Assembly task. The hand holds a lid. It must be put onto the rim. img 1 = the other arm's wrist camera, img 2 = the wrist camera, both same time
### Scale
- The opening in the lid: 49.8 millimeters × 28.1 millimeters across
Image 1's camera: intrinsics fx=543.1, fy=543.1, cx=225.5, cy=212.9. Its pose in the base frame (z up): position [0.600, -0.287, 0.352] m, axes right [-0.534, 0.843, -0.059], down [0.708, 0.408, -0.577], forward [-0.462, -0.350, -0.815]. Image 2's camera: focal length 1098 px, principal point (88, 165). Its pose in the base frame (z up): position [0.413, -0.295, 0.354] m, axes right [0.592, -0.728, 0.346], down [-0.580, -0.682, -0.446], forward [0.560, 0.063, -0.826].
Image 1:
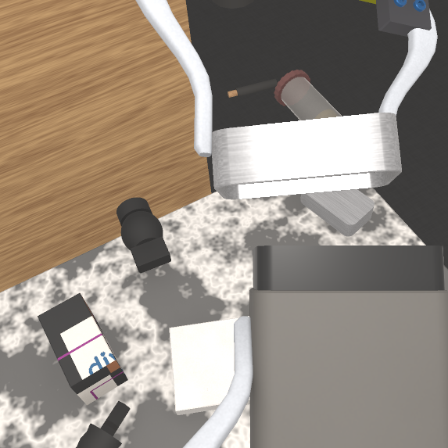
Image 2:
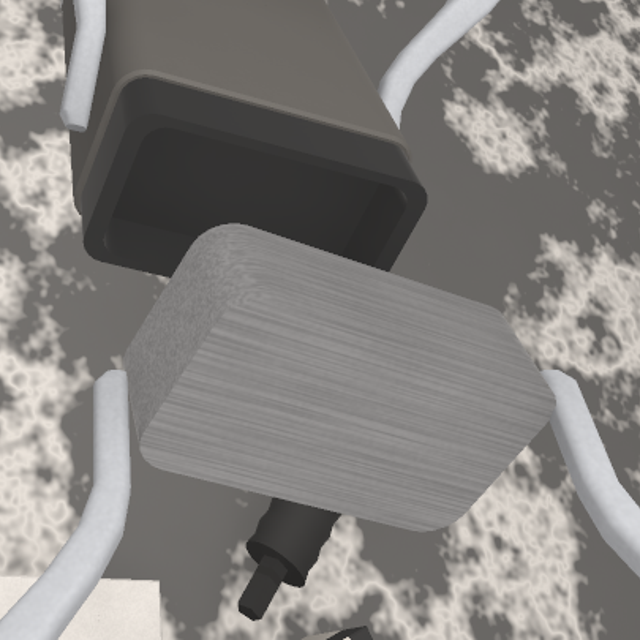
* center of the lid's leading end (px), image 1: (305, 186)
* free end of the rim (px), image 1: (341, 247)
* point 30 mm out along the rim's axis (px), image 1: (339, 143)
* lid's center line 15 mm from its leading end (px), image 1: (301, 137)
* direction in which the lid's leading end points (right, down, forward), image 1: [0.07, 0.99, -0.11]
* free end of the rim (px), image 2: (254, 222)
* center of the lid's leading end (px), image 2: (316, 344)
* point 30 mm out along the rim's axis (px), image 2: (294, 352)
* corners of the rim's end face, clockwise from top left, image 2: (133, 107), (437, 187), (360, 322), (76, 256)
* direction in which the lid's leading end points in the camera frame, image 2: [-0.11, -0.54, 0.83]
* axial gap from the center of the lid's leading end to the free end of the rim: 18.5 mm
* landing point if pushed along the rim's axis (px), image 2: (291, 267)
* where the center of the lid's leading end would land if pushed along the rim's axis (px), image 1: (306, 248)
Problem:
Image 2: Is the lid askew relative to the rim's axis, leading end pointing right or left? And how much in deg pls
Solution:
left, 3.1°
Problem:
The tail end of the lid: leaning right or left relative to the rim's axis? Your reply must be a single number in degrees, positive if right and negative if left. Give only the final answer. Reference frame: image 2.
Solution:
3.1
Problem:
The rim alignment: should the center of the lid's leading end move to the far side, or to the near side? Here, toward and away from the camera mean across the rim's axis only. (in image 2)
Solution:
near side
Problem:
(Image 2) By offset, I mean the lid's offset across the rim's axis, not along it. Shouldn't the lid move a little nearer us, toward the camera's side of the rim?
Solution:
Yes
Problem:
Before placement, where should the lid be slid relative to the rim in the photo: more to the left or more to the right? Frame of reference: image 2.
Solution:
It should be slid more to the left.
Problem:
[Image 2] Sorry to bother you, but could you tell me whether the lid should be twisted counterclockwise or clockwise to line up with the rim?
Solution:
Counterclockwise
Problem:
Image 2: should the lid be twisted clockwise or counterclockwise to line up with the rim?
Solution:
counterclockwise
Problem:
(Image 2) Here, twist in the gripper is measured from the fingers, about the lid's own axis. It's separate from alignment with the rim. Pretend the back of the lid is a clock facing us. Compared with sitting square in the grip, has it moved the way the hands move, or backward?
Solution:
It has moved the way the hands move, 25.5°.
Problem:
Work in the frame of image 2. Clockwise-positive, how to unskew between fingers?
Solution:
-25.5°
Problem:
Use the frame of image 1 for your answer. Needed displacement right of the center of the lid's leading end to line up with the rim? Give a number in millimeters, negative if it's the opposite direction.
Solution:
9.9
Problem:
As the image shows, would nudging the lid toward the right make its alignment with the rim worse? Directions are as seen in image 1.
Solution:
No
